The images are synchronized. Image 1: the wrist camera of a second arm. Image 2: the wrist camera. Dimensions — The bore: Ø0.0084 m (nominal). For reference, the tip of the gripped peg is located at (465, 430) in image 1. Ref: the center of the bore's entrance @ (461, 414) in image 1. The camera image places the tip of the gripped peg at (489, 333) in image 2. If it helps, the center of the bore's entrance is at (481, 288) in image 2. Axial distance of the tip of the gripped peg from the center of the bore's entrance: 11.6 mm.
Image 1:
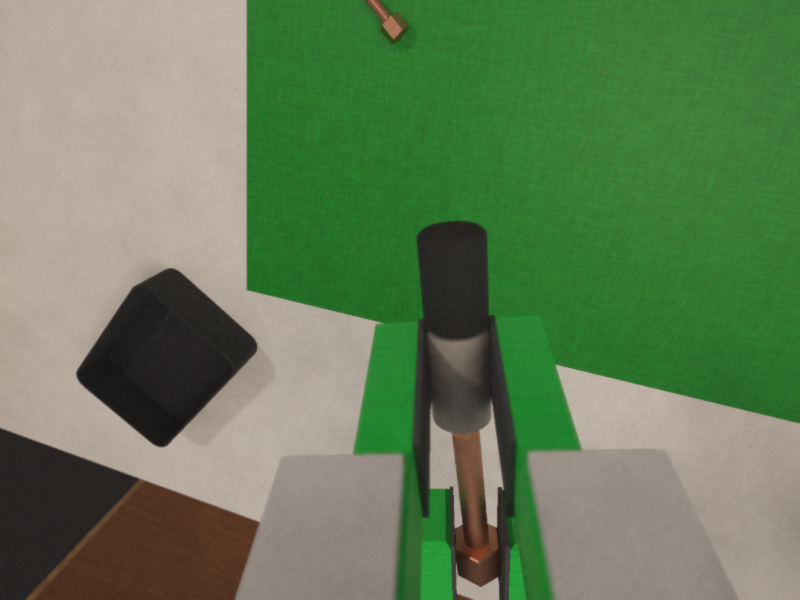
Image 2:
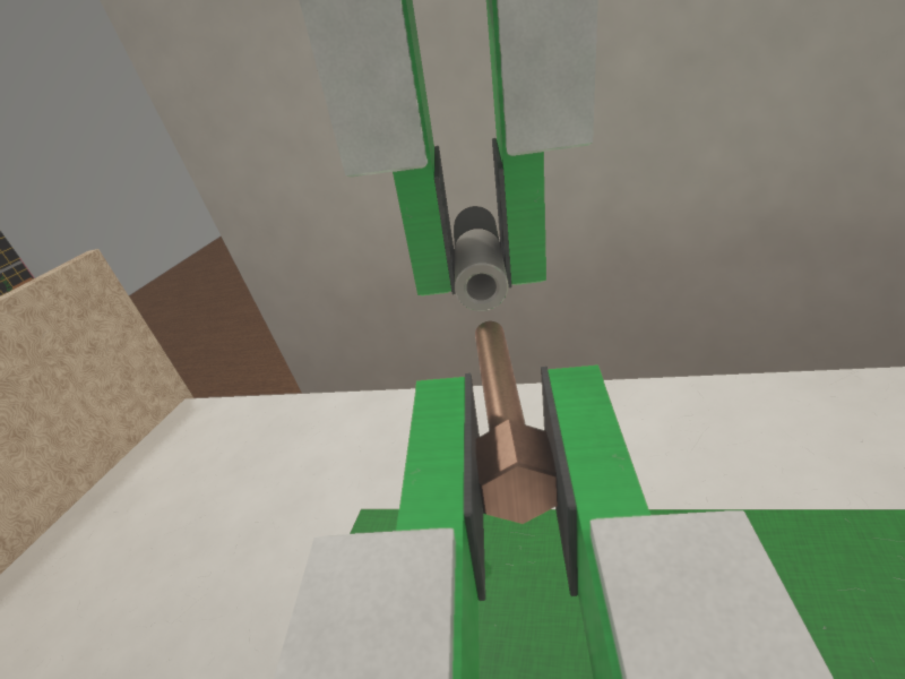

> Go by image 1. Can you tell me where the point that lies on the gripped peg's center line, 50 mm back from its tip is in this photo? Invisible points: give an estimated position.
(478, 553)

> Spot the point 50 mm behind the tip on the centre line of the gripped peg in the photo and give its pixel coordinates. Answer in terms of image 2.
(516, 474)

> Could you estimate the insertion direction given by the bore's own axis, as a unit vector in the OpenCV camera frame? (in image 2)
[0.00, -0.52, 0.85]

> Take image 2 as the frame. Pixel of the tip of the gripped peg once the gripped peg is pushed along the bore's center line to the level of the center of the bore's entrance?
(486, 312)

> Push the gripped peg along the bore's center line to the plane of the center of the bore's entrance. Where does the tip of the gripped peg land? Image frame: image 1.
(463, 396)

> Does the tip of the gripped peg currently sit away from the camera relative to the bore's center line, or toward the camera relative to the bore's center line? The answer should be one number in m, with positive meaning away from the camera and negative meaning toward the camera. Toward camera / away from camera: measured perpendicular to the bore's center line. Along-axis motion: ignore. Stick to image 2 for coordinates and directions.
0.0076

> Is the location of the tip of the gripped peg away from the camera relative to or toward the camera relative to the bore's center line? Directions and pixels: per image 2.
Away

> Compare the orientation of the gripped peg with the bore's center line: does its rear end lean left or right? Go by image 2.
Right

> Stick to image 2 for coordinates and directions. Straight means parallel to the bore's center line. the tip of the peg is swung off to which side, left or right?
left

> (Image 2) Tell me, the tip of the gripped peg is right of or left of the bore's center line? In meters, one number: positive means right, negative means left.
0.0007

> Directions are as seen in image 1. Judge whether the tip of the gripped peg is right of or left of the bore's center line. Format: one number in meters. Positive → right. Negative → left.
0.0007
